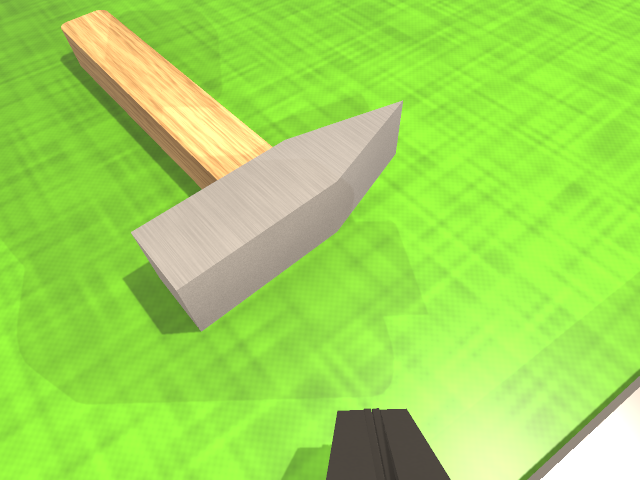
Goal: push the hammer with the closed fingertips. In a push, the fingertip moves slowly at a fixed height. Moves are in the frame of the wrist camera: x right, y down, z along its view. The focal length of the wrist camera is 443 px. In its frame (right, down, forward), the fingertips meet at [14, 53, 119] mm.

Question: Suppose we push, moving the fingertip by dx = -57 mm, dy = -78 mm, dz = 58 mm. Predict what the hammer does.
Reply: It slides, and turns clockwise by about 35° (seen from above).

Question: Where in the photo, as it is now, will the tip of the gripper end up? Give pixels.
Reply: [212, 178]

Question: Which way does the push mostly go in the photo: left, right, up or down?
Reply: up
